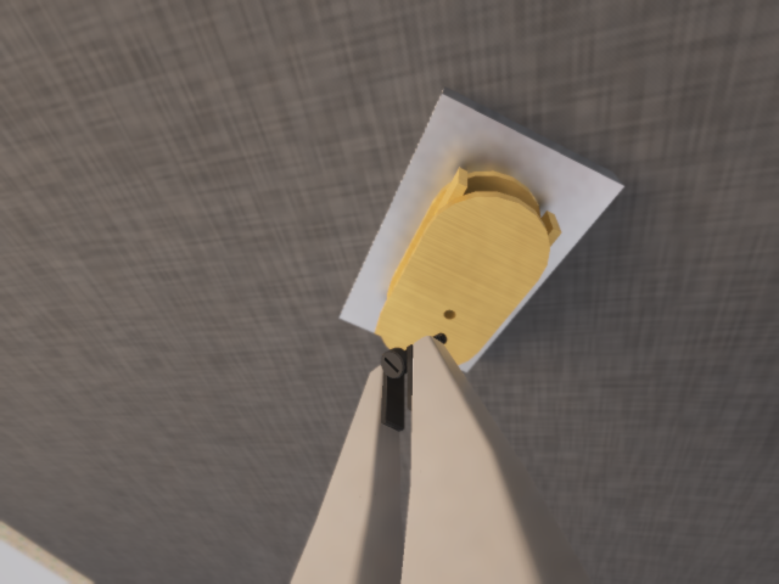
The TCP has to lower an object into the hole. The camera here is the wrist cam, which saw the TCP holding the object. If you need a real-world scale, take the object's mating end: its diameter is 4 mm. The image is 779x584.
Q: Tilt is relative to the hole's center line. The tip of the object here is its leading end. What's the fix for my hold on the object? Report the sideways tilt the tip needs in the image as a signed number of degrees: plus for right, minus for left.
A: -26°
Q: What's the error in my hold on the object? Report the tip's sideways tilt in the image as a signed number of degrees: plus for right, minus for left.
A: 26°
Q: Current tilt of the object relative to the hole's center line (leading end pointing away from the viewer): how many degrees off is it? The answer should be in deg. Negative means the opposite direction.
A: 24
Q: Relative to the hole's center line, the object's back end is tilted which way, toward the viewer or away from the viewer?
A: toward
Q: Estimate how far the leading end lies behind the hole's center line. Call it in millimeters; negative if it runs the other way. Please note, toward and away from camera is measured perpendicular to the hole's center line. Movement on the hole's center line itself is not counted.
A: -2.0
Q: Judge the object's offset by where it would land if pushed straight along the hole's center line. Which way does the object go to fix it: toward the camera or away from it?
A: Away from the camera, 2.0 mm.
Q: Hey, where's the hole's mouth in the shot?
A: (449, 314)
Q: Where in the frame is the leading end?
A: (442, 338)
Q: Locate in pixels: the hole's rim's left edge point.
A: (443, 314)
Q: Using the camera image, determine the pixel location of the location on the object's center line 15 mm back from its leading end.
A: (417, 351)
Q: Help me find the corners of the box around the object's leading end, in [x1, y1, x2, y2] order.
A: [436, 332, 447, 344]
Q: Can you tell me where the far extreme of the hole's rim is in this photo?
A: (449, 319)
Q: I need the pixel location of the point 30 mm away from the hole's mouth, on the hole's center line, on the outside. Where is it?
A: (445, 379)
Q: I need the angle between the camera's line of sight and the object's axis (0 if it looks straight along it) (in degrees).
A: 32°
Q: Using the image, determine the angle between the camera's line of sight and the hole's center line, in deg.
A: 39°
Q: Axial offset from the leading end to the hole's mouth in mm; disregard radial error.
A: 14.8 mm
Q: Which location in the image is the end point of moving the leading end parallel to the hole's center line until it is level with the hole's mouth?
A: (444, 309)
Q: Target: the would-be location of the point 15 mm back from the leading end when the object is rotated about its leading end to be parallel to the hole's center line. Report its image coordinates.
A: (438, 373)
